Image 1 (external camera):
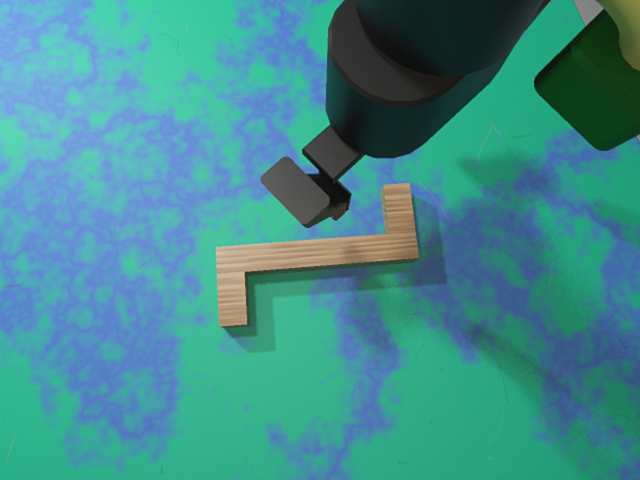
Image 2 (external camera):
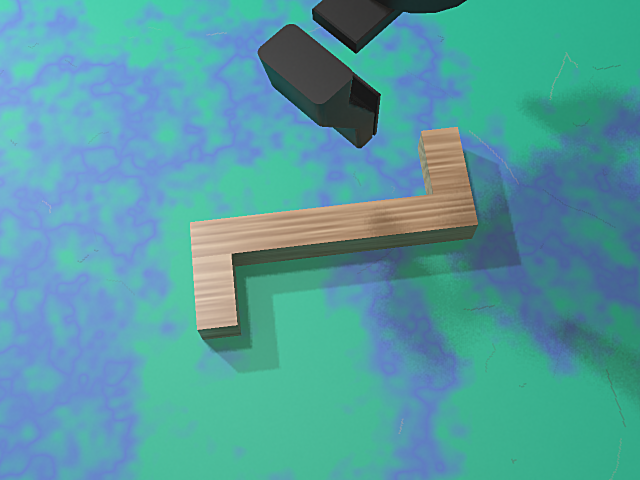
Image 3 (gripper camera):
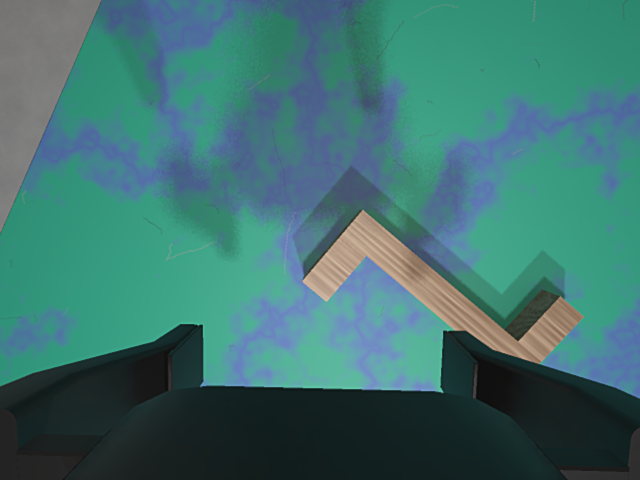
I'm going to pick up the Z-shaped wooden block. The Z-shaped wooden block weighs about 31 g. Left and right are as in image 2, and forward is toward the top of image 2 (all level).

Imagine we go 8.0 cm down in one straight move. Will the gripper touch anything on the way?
Yes
